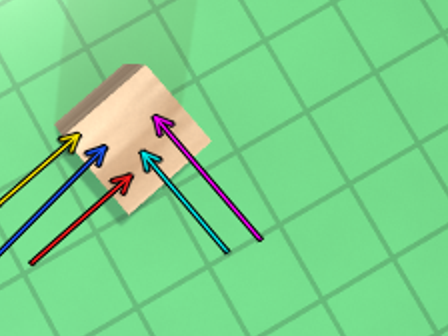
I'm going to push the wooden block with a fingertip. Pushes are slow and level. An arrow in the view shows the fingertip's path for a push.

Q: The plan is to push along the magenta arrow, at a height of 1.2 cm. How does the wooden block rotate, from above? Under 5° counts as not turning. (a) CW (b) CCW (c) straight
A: b
